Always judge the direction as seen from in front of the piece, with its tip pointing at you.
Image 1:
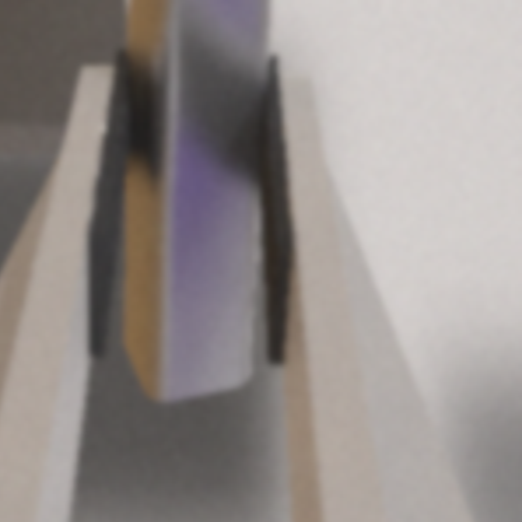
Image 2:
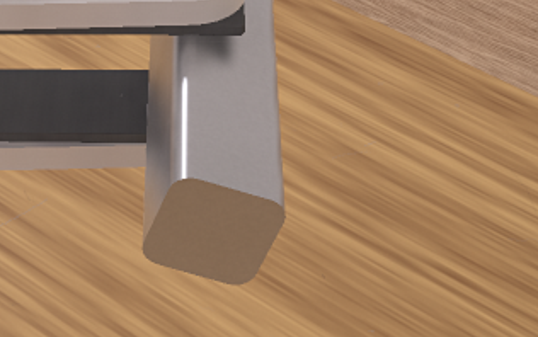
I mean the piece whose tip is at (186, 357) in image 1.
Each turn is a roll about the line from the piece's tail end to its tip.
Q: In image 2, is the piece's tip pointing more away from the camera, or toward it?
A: Toward
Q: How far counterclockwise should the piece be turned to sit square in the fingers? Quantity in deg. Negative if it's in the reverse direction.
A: 19.7
